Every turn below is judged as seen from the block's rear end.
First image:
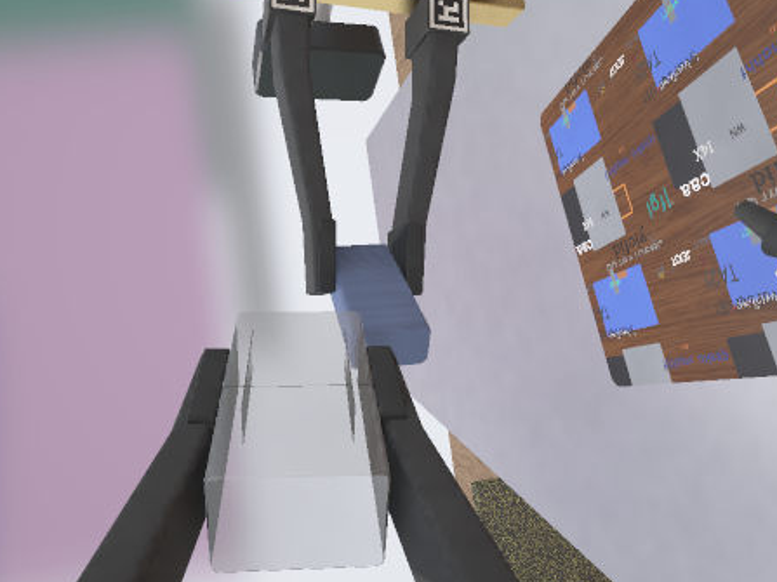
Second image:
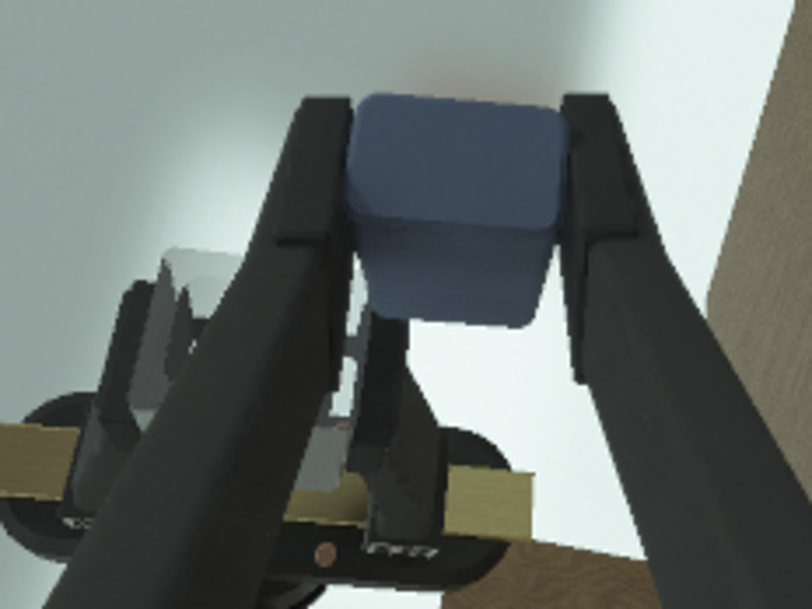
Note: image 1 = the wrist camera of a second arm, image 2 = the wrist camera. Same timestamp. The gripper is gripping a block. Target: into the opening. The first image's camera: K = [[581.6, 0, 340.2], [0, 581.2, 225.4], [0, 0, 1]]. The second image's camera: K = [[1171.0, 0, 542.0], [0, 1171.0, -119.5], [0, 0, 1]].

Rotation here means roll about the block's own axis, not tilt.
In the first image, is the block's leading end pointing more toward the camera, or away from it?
Toward

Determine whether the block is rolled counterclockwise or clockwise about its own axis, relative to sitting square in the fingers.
Clockwise

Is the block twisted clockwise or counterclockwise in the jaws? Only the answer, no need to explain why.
Clockwise
